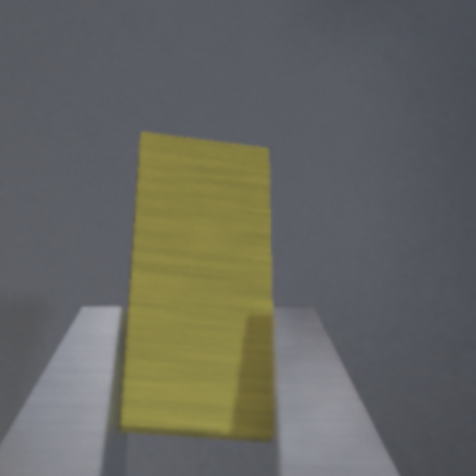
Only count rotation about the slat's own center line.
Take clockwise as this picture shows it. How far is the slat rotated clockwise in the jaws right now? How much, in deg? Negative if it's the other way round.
12
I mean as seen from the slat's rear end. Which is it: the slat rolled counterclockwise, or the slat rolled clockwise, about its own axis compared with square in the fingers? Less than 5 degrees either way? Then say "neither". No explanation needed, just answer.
Clockwise
